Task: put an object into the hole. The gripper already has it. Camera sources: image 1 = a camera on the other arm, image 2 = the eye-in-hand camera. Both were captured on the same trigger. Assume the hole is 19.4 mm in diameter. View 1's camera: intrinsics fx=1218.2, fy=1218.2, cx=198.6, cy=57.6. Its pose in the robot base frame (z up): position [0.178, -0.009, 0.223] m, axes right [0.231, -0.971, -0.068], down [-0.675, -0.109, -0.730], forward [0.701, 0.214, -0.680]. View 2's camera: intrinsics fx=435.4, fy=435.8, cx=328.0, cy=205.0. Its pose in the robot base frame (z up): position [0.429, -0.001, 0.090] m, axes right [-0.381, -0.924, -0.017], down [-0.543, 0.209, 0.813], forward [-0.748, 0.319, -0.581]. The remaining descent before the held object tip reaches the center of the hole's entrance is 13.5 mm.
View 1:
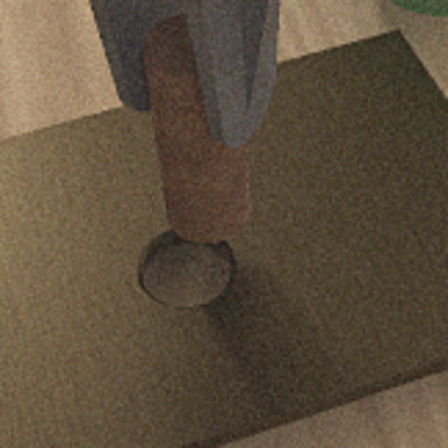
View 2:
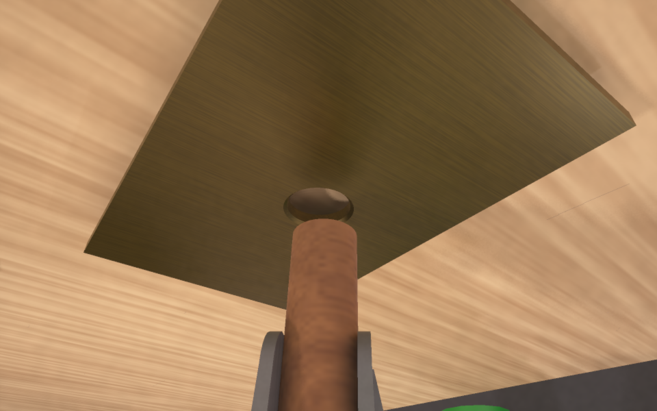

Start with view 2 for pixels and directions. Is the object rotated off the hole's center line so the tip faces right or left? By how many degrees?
right, 1°
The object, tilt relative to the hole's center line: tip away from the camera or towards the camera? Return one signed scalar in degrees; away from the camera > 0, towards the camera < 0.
0
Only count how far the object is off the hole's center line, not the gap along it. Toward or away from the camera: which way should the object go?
Away from the camera
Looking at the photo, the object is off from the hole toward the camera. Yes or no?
Yes
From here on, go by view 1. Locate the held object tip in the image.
(207, 210)
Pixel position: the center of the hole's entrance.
(186, 266)
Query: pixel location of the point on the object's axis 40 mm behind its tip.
(193, 70)
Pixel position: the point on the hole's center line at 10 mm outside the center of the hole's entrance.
(182, 236)
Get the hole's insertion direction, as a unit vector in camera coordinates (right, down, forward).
[0.07, 0.73, 0.68]
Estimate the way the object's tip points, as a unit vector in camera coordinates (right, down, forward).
[0.07, 0.74, 0.67]
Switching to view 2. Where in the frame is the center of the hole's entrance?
(318, 209)
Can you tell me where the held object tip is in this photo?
(324, 236)
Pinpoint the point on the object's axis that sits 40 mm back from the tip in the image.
(319, 391)
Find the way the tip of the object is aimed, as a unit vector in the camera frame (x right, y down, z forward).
[0.03, -0.81, 0.58]
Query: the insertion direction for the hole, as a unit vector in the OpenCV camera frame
[0.02, -0.81, 0.58]
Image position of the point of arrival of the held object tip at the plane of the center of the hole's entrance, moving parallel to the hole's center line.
(325, 197)
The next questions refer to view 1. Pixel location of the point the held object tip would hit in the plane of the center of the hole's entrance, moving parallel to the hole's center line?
(211, 250)
